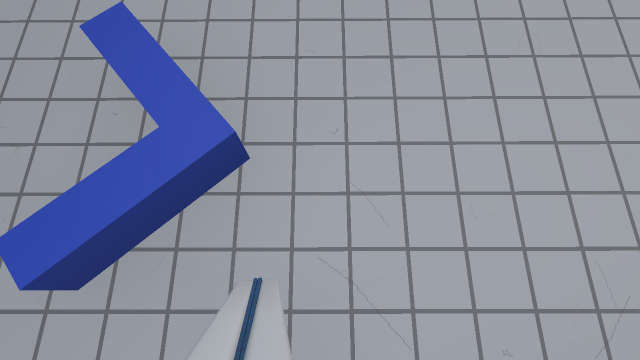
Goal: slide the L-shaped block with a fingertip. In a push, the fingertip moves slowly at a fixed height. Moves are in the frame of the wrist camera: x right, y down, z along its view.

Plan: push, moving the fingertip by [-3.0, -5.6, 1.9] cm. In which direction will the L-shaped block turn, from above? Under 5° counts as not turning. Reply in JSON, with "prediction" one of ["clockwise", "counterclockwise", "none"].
{"prediction": "counterclockwise"}

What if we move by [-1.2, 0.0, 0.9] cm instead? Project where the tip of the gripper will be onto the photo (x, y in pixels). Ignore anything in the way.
[225, 278]
